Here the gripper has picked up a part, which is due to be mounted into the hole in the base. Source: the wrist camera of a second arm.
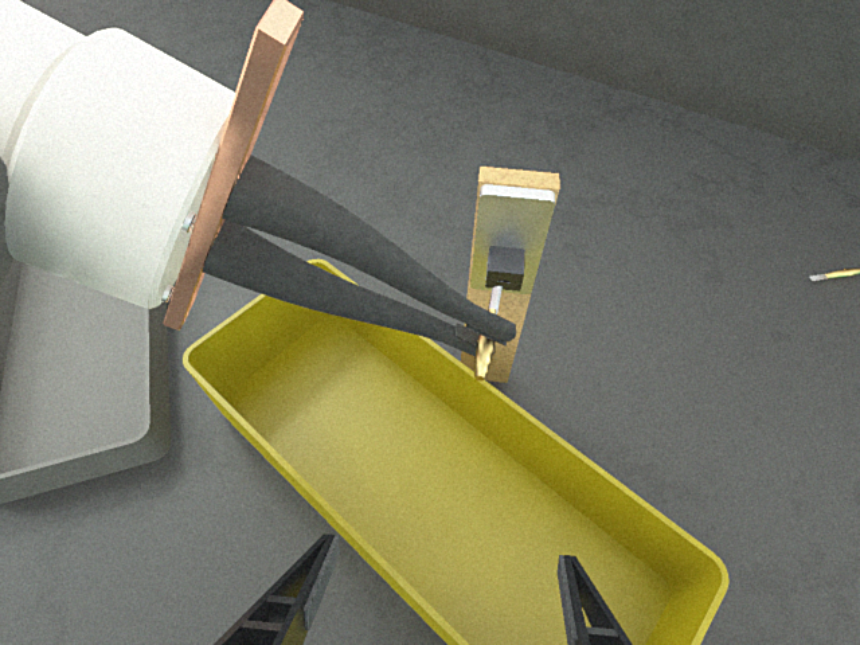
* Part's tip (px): (497, 287)
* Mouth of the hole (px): (504, 281)
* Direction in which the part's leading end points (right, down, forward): [0.20, -0.76, 0.62]
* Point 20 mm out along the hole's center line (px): (501, 322)
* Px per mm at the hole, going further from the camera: 1.6
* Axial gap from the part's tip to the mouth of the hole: 8 mm
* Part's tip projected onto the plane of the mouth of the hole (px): (498, 271)
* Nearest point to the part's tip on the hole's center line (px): (503, 297)
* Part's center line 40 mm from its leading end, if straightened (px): (490, 379)
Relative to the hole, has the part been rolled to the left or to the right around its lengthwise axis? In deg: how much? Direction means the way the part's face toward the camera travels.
Can't tell exactly from this view: somewhere between 56° left and 9° left. I'd look again from closer, or from another side.
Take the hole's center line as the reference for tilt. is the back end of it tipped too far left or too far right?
left
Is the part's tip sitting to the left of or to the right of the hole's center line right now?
Left
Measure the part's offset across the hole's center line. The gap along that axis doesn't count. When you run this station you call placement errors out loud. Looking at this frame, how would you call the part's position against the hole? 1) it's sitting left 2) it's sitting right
1
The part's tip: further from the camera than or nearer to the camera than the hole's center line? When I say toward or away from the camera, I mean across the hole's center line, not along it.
Nearer
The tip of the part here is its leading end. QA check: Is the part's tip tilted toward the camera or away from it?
The tip is tilted 5° away from the camera.
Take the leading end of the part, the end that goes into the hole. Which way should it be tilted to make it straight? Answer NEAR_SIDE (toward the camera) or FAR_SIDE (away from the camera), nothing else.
NEAR_SIDE
